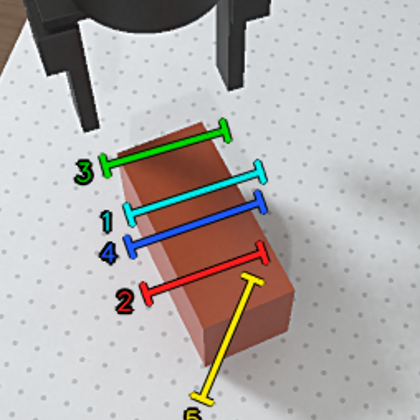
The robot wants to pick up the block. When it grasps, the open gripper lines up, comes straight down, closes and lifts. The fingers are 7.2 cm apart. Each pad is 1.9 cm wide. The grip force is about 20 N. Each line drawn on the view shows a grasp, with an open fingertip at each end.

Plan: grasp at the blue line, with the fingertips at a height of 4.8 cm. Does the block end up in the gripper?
Yes
